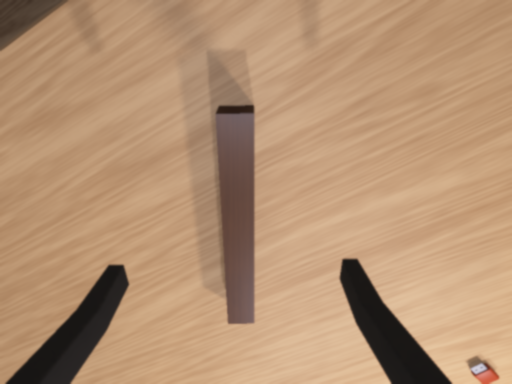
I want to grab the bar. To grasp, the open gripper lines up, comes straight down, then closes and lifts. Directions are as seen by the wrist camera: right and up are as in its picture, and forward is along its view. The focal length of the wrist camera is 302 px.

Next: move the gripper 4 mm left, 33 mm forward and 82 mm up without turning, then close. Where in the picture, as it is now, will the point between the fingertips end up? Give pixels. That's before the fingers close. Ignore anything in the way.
[230, 114]

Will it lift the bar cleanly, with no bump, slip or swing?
Yes.

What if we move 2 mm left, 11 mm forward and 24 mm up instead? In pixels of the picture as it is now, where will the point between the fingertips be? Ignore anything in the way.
[231, 219]

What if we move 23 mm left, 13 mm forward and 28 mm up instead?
[191, 211]
